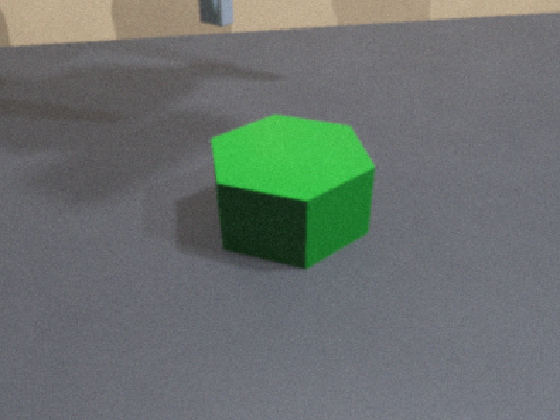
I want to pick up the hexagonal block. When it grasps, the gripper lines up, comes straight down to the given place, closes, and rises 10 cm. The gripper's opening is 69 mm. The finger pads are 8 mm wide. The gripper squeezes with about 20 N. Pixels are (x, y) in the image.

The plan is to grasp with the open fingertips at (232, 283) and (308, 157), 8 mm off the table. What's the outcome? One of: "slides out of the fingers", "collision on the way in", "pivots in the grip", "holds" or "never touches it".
holds
